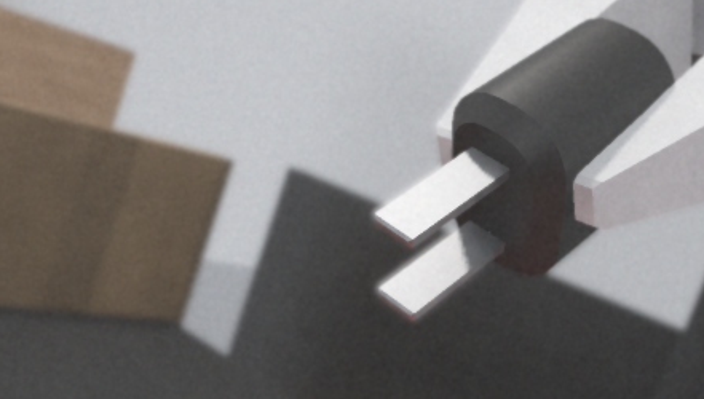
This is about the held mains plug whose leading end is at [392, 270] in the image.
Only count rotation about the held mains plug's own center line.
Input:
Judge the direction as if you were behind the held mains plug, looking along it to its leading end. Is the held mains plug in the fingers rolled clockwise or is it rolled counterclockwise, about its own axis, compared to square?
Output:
Counterclockwise
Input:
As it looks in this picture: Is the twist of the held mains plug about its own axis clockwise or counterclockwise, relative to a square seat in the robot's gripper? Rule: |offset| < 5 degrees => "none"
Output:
Clockwise
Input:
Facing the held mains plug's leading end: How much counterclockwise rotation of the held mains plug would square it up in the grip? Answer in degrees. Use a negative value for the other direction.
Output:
13
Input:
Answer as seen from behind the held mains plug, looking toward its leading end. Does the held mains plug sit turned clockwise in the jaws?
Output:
No
